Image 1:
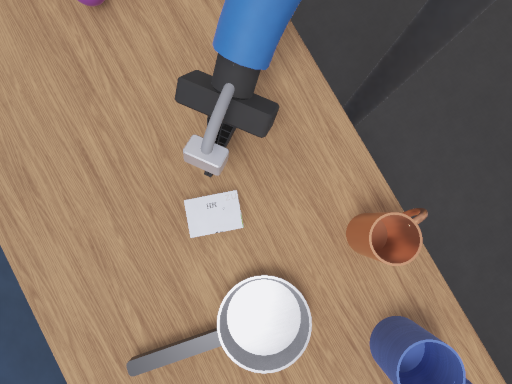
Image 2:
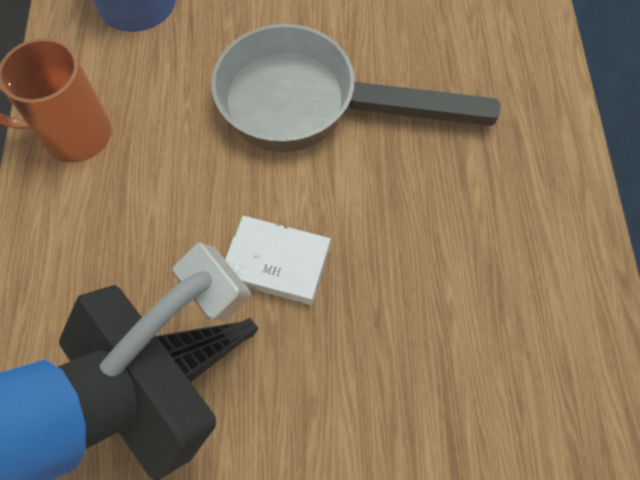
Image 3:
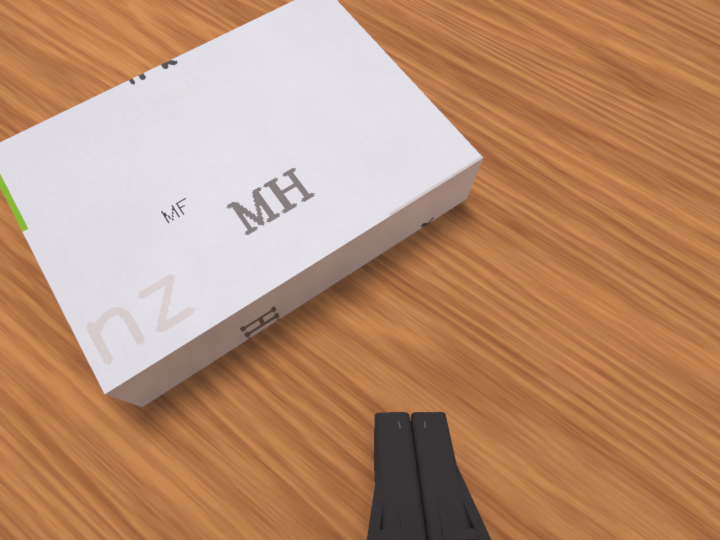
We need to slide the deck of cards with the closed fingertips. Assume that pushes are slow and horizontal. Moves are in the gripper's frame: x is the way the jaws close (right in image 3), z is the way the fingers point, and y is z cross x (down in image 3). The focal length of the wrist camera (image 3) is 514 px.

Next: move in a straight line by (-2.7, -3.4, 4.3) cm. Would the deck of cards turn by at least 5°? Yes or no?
Yes

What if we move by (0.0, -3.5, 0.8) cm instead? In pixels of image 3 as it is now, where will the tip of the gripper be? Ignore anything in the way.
(413, 244)
